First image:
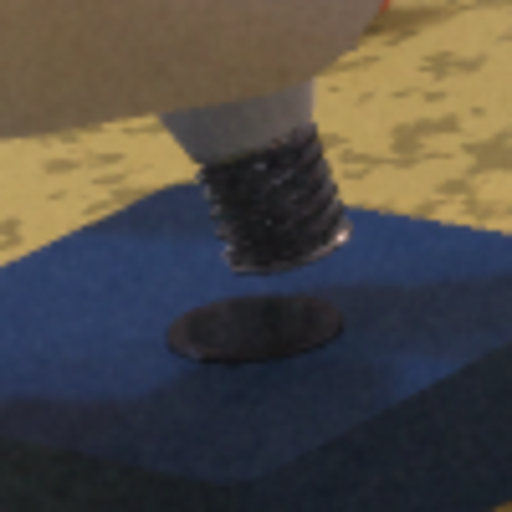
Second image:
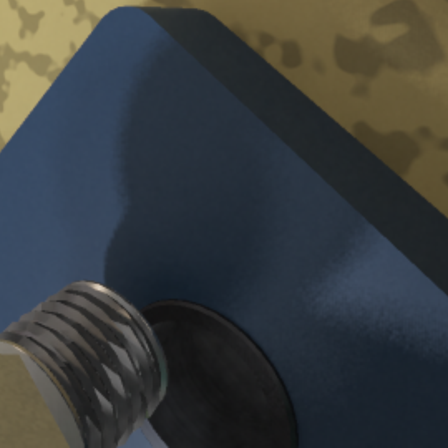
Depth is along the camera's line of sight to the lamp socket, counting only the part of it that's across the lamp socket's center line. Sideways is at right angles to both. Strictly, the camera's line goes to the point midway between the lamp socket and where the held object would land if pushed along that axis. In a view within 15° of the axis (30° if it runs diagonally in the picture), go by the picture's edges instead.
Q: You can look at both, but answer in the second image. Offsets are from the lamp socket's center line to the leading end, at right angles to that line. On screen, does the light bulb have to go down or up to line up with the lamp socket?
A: Down
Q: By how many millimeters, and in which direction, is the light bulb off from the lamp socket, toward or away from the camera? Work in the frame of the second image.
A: 1.6 mm away from the camera
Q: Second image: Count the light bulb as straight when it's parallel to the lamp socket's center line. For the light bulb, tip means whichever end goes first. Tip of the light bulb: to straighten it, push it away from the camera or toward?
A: Away
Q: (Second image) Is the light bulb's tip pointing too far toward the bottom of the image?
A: No
